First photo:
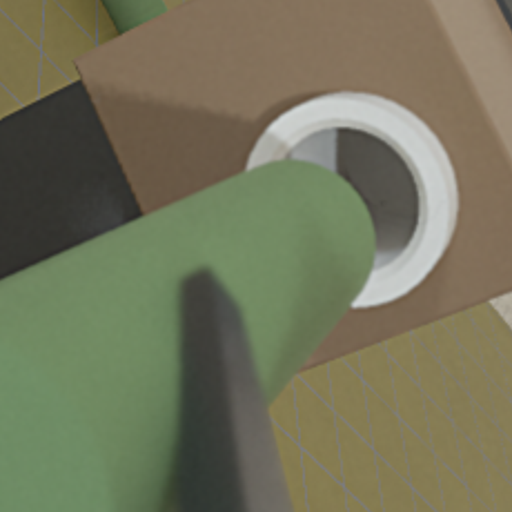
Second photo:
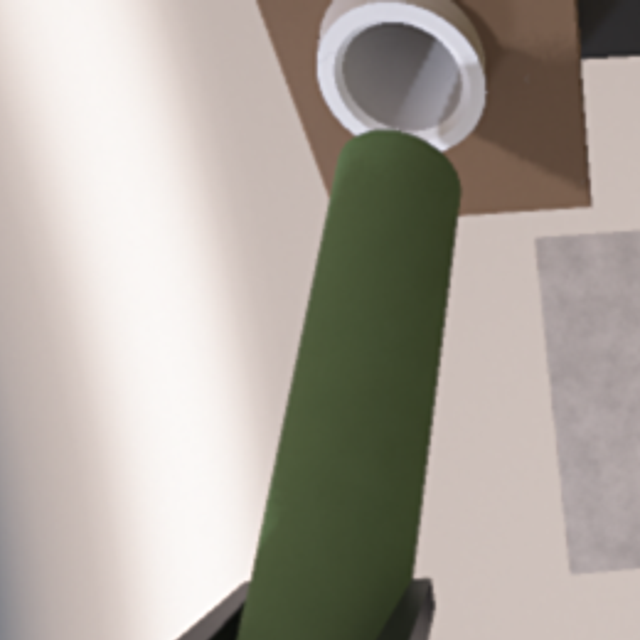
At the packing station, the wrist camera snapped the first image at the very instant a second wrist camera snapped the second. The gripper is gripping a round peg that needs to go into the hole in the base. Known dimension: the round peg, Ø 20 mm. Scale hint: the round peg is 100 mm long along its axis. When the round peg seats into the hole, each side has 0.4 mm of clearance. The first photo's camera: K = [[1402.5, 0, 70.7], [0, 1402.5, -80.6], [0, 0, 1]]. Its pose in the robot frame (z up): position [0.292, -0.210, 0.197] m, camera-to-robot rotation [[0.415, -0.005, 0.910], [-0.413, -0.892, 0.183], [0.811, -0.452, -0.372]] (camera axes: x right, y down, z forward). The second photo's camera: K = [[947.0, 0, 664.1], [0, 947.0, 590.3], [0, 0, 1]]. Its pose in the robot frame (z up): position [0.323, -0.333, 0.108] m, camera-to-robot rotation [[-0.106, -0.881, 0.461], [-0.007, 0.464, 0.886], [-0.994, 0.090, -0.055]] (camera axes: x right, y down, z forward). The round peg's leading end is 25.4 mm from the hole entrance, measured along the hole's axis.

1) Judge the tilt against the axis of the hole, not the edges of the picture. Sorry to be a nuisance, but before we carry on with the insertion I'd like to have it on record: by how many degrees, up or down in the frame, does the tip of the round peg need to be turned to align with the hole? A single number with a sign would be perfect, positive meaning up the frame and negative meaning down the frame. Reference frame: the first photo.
+4°
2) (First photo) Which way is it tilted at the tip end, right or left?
left
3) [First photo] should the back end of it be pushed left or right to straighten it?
left
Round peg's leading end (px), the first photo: [293, 241]
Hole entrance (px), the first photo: [342, 202]
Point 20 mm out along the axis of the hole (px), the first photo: [305, 232]
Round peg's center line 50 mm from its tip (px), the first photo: [183, 324]
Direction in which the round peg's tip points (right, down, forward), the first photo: [0.34, 0.07, 0.94]
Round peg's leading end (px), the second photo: [400, 181]
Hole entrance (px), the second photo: [403, 84]
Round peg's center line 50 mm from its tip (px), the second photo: [358, 431]
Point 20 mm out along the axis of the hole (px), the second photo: [400, 159]
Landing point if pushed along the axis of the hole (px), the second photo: [403, 84]
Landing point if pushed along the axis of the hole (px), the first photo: [342, 202]
